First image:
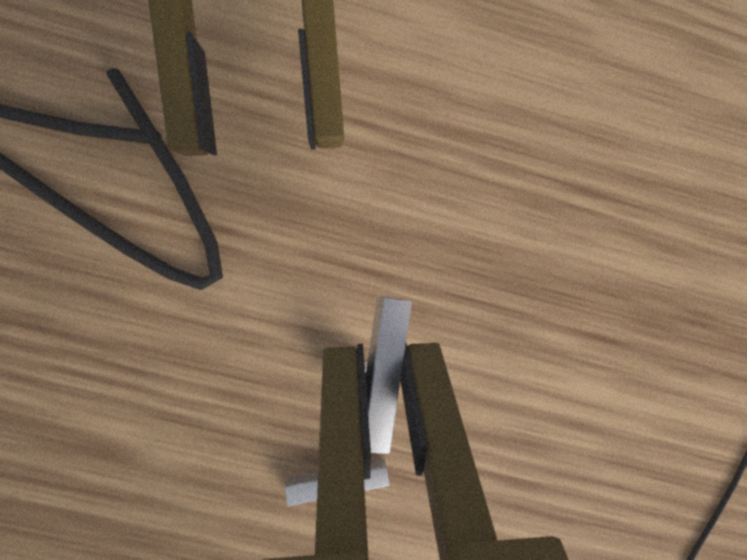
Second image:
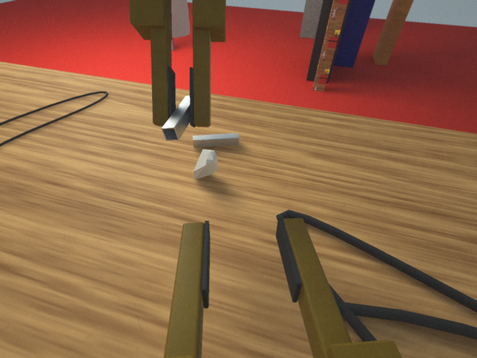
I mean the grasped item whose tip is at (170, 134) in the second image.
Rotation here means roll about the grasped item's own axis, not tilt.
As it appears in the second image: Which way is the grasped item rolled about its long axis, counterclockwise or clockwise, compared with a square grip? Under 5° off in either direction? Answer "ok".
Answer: Counterclockwise

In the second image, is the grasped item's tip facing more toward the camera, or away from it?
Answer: Toward
